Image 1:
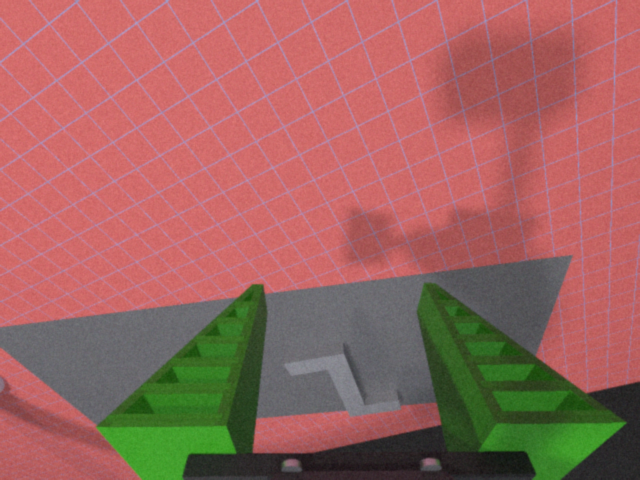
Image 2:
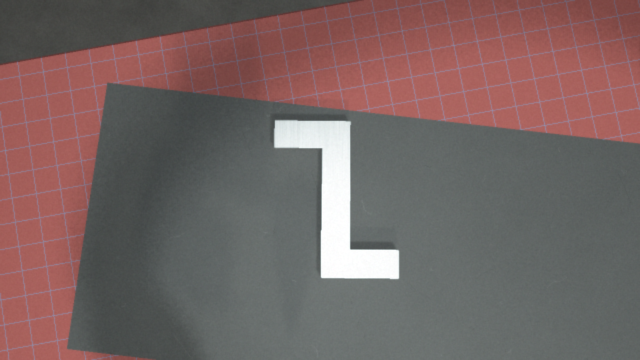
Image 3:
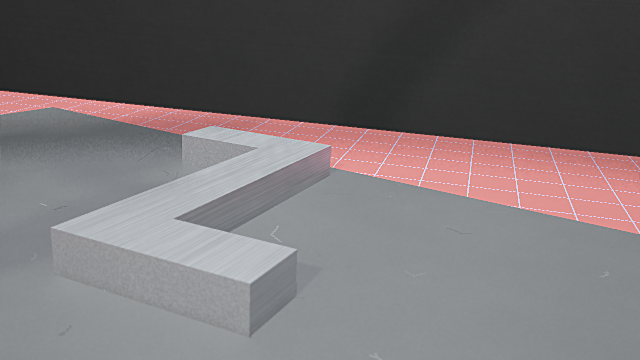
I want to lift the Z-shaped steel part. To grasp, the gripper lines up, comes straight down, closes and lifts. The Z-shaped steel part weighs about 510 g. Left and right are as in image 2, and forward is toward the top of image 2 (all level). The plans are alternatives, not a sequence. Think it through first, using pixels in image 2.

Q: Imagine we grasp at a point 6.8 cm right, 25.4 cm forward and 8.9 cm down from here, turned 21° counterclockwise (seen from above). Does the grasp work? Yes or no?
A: Open fingertips: (317, 190) and (397, 184)
Their height above the table: 2.4 cm
Way in: clear.
Between the pads: nothing. They close 1.0 cm short of it.
Answer: No

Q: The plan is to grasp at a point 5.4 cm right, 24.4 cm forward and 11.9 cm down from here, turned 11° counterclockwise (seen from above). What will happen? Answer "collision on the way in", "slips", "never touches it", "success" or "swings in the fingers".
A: Open fingertips: (301, 199) and (377, 206)
Their height above the table: -0.6 cm
Way in: a finger hits the table at (296, 187).
Answer: collision on the way in

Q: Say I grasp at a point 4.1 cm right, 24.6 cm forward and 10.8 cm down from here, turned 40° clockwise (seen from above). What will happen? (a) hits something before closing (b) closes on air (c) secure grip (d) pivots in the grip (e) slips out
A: Open fingertips: (303, 167) and (347, 231)
Their height above the table: 0.4 cm
Way in: a finger hits the Z-shaped steel part at (340, 240).
Answer: a

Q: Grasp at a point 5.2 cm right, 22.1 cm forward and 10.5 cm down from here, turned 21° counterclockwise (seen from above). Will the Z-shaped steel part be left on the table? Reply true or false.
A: Open fingertips: (298, 232) and (377, 226)
Their height above the table: 0.7 cm
Way in: clear.
The fingers overlap it by 0.7 cm from their tips.
Width at the pads: 2.3 cm
Once gripped, the pads press on it head-on.
Weight: about 510 g
Center of mass: (335, 199), 2.5 cm horizontally from the middle of where it's gripped
The pads can hold that.
Answer: false

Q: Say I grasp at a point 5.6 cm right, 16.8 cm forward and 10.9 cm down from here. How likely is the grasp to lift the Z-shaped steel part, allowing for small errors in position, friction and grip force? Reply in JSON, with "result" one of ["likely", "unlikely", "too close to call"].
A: Open fingertips: (304, 282) and (380, 305)
Their height above the table: 0.3 cm
Way in: clear.
The fingers overlap it by 1.0 cm from their tips.
They only catch its edge, so the first finger pushes it aside.
Answer: {"result": "unlikely"}

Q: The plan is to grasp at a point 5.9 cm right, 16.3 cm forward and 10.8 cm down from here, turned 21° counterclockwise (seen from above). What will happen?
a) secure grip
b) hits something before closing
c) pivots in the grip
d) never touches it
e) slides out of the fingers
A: Open fingertips: (307, 303) and (386, 296)
Their height above the table: 0.5 cm
Way in: clear.
Between the pads: nothing. They close 0.6 cm to the side of it.
Answer: d

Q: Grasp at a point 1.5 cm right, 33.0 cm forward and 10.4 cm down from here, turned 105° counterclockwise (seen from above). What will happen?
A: Open fingertips: (292, 137) and (294, 62)
Their height above the table: 0.9 cm
Way in: a finger hits the Z-shaped steel part at (282, 136).
Answer: A finger hits the Z-shaped steel part on the way in.
